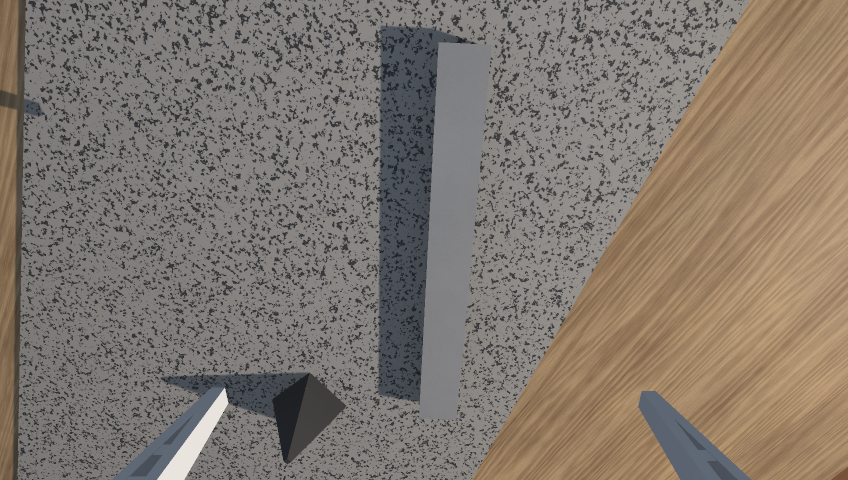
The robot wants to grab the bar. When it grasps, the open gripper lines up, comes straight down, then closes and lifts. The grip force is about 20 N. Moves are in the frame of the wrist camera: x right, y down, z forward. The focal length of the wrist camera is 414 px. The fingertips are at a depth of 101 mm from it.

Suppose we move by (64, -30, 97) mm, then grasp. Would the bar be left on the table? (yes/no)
yes
